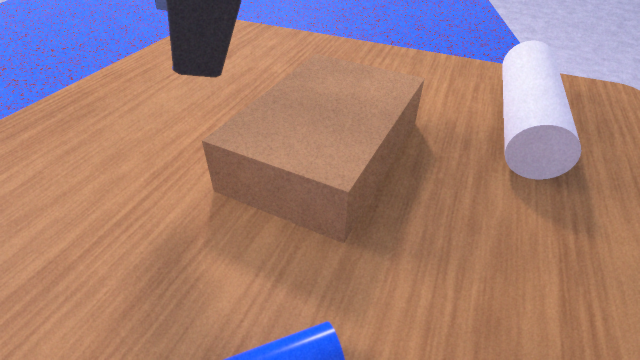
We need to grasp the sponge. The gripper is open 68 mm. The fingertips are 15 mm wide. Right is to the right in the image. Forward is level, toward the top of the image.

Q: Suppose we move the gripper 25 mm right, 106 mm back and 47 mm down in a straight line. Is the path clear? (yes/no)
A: yes
